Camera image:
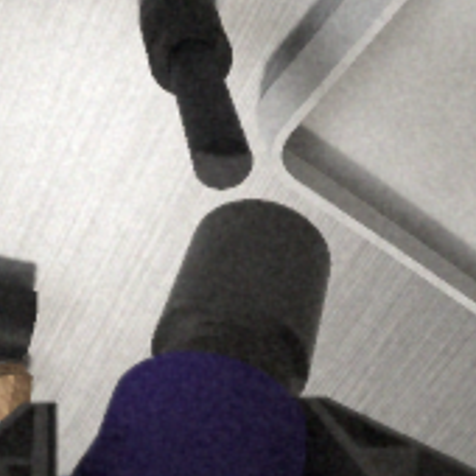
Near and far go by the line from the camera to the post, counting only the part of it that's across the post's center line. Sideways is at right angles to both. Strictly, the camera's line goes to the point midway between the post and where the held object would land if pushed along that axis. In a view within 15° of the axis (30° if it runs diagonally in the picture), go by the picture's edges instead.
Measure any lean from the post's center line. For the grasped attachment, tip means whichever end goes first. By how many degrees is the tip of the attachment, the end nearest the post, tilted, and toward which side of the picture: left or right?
20° to the right
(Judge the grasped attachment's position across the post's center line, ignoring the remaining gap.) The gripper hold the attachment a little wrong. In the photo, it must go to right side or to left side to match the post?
Left side
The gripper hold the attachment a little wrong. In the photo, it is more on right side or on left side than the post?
Right side
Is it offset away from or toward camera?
Away
